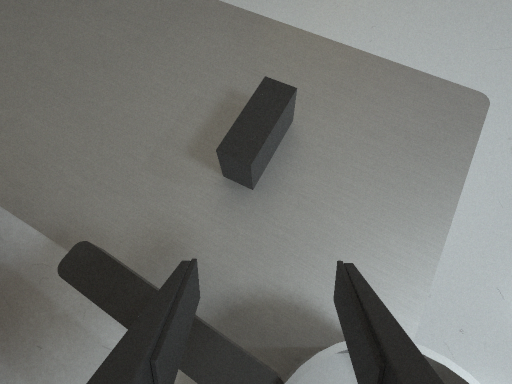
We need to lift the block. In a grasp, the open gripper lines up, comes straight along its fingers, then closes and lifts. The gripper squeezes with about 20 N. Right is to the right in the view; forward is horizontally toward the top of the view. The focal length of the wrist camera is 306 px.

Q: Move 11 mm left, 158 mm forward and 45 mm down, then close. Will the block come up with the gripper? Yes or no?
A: No
